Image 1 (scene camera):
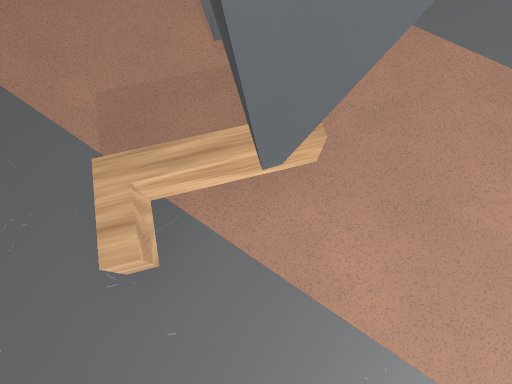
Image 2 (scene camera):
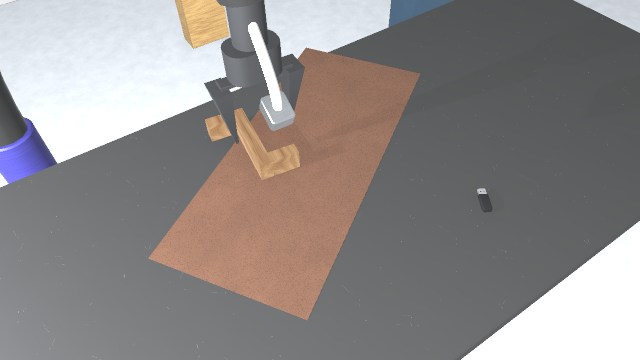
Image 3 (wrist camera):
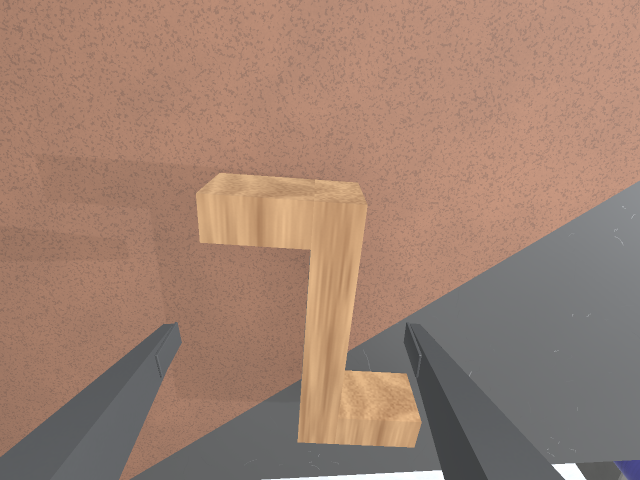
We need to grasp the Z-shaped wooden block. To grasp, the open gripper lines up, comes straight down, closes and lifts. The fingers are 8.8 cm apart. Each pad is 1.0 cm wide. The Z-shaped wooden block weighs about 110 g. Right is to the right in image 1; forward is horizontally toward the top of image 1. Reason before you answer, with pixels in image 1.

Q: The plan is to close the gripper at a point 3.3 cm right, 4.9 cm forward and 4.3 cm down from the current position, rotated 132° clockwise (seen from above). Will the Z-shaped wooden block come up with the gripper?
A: Open fingertips: (237, 61) and (344, 97)
Their height above the table: 1.4 cm
Way in: clear.
The fingers overlap it by 2.0 cm from their tips.
They meet a corner or a slope.
That's too steep for friction to hold.
Answer: No.
